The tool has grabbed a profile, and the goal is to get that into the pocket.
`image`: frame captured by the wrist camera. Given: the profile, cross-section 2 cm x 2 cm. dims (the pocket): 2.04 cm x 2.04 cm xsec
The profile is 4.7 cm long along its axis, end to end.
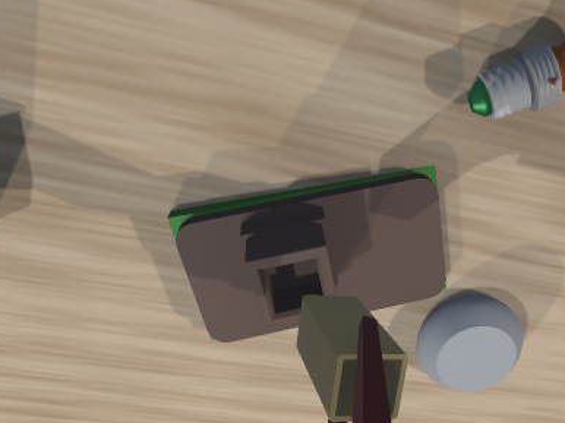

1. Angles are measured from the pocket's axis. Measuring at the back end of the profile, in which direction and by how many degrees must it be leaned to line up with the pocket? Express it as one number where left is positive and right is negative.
+9°
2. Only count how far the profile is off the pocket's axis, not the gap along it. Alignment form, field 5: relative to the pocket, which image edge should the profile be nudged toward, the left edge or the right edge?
Left edge
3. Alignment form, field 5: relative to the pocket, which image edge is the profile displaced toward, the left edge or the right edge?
Right edge
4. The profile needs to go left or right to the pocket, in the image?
Left
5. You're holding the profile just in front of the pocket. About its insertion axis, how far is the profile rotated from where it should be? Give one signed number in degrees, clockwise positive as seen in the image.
+20°
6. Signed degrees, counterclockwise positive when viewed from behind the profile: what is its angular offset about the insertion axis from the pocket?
-20
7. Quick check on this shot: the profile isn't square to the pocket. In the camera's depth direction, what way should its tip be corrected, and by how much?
Toward the camera, 9°
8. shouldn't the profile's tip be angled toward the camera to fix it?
yes
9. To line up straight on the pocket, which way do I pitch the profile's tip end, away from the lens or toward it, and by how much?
Toward the lens, 9°
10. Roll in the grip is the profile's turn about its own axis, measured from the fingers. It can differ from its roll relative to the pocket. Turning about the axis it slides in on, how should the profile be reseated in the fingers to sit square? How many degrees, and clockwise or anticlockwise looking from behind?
4 degrees clockwise
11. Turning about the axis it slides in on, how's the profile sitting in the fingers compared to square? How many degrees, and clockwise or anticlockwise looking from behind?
4 degrees anticlockwise
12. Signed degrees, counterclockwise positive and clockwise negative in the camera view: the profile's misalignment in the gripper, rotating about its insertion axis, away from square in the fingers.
4°
